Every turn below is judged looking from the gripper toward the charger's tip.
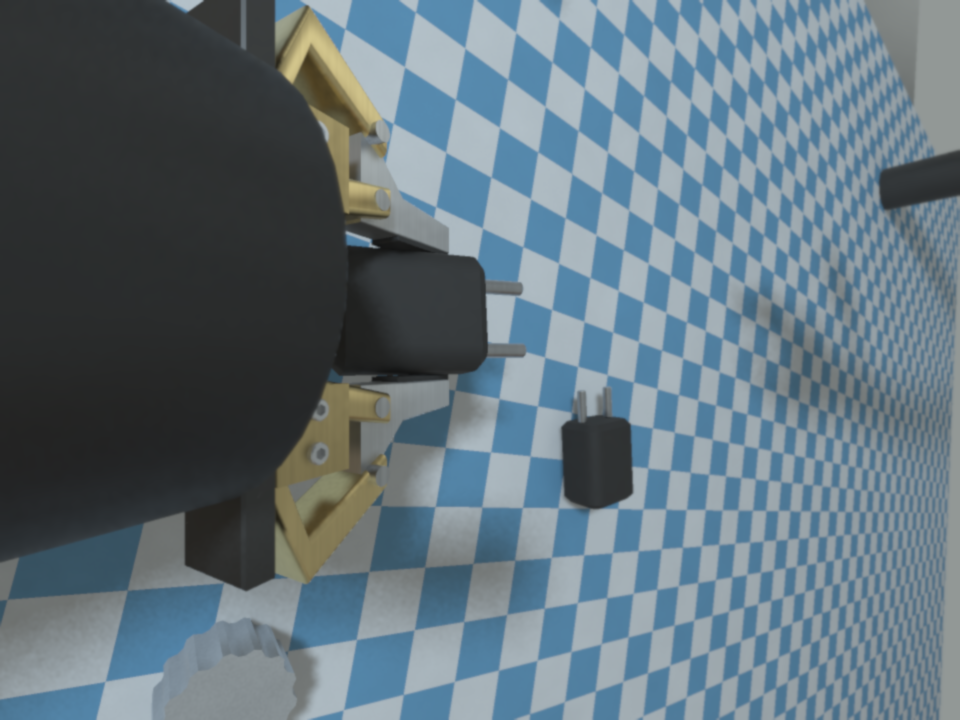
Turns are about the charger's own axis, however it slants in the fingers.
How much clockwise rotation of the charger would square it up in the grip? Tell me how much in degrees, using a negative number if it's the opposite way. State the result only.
6.0
